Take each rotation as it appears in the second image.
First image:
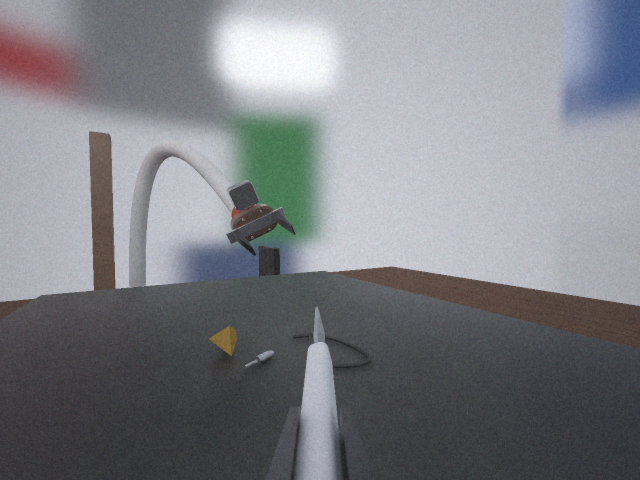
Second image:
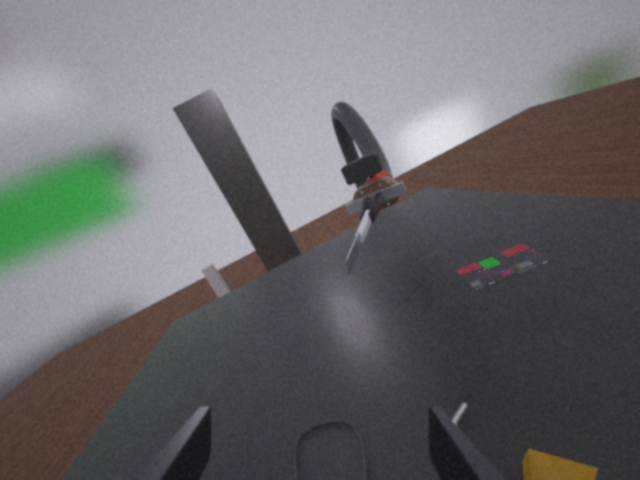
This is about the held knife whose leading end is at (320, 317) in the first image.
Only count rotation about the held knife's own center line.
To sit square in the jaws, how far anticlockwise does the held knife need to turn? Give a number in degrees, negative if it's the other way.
14.4
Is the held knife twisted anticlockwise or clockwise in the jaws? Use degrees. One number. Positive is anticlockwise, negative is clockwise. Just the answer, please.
-14.4
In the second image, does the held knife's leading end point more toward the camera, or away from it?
toward
